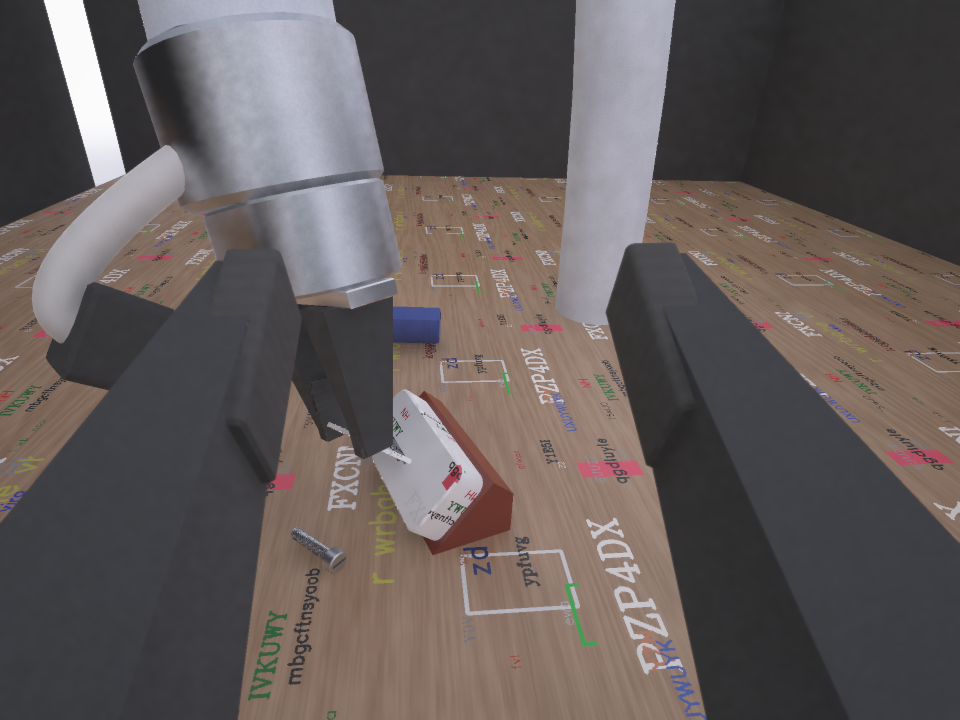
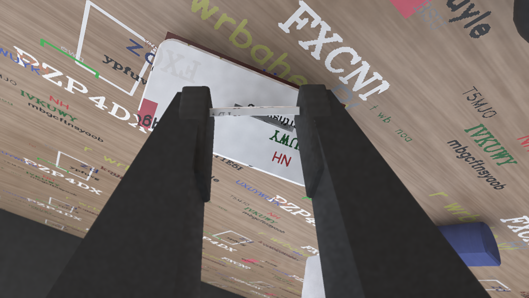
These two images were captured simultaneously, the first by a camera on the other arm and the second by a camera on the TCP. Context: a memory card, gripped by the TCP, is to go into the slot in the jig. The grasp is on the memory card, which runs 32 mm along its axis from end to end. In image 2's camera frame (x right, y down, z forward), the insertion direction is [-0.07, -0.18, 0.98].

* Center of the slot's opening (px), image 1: (397, 447)
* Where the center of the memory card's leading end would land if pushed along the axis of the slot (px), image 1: (396, 455)
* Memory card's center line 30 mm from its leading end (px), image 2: (254, 111)
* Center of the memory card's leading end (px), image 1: (395, 455)

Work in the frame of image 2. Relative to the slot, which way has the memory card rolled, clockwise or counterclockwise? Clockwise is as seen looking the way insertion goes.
Counterclockwise
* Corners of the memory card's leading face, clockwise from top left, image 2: (225, 107), (289, 105), (289, 111), (225, 112)
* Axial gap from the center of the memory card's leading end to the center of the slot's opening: 0.9 mm
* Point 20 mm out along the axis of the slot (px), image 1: (364, 430)
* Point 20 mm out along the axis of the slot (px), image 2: (268, 122)

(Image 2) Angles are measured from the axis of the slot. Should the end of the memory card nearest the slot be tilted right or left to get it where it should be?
left

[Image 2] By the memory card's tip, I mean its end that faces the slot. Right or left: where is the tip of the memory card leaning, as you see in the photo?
right
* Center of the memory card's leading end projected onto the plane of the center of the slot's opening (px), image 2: (257, 109)

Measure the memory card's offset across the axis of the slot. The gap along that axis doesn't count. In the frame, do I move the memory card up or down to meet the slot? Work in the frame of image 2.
down
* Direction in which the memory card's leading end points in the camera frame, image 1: [0.61, 0.43, 0.67]
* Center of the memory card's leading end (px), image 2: (257, 109)
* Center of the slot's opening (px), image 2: (264, 118)
